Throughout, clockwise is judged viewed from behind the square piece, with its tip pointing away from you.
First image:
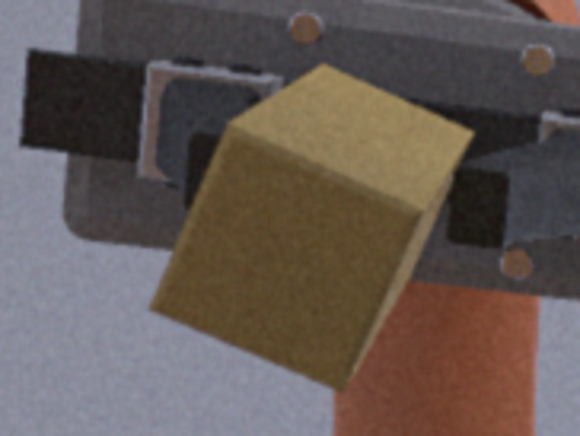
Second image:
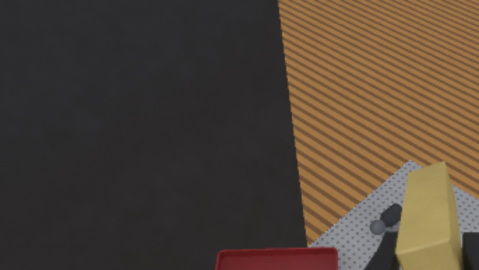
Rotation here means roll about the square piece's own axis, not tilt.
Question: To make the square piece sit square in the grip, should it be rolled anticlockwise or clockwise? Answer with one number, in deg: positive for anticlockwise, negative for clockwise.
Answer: -18

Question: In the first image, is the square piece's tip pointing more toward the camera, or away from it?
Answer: Toward
